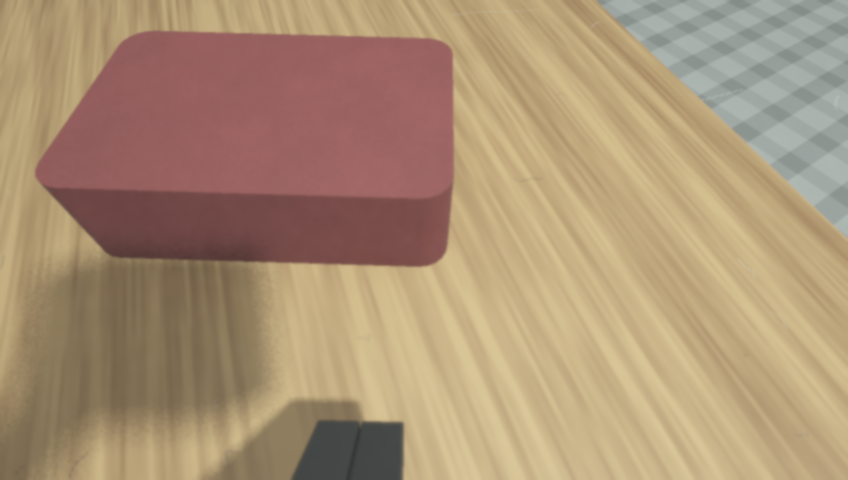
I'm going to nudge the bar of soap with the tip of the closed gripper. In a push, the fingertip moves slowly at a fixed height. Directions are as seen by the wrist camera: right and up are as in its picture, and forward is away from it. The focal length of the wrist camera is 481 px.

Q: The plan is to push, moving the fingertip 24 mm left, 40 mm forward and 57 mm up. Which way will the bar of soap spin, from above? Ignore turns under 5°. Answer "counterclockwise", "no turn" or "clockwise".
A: no turn

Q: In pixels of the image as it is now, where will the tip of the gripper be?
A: (286, 173)

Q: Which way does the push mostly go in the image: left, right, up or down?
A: up
